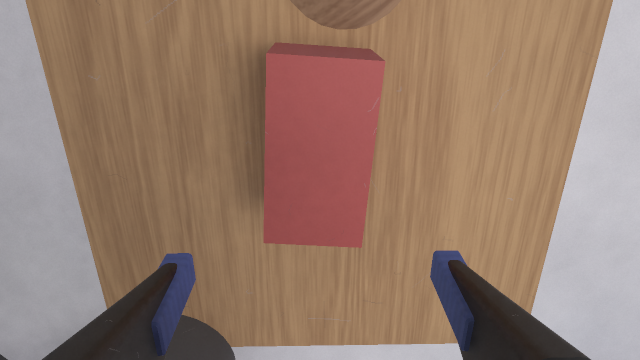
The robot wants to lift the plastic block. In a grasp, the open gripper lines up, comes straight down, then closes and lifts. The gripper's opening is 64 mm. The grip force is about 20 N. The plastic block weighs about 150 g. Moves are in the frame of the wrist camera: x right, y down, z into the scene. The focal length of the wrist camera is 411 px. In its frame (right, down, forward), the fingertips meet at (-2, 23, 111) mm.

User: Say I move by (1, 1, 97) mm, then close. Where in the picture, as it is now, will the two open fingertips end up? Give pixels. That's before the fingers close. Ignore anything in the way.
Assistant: (254, 228) and (381, 227)

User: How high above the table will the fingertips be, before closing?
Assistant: 25 mm

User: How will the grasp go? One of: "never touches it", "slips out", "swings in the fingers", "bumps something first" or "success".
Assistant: success

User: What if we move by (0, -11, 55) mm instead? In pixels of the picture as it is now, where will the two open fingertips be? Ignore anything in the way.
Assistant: (236, 211) and (394, 210)

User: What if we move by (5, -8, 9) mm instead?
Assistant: (221, 234) and (440, 232)

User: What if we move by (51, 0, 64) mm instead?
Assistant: (360, 235) and (509, 233)

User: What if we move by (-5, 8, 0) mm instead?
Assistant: (175, 295) and (411, 292)

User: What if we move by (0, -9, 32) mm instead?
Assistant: (222, 222) and (406, 220)

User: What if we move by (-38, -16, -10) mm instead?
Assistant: (26, 208) and (288, 206)
